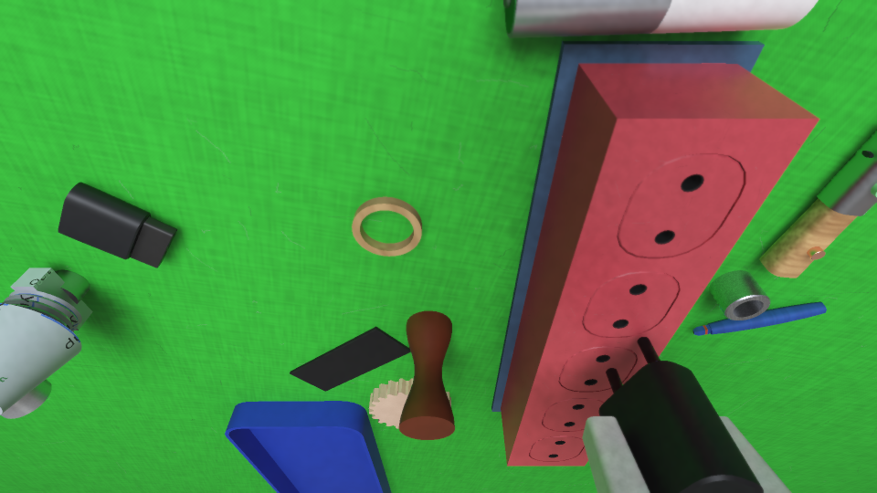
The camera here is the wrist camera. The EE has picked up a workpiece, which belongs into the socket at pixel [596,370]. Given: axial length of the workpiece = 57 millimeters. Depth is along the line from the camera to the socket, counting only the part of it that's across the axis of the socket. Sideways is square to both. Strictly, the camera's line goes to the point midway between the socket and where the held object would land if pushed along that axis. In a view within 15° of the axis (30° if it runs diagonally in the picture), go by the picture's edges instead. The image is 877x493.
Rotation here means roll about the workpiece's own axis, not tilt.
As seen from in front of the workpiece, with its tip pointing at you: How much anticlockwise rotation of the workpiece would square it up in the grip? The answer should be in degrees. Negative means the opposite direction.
-25
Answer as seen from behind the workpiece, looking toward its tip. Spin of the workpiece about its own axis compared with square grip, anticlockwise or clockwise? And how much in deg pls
clockwise, 25 deg
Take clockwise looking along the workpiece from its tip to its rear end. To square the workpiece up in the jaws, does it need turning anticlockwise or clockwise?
clockwise
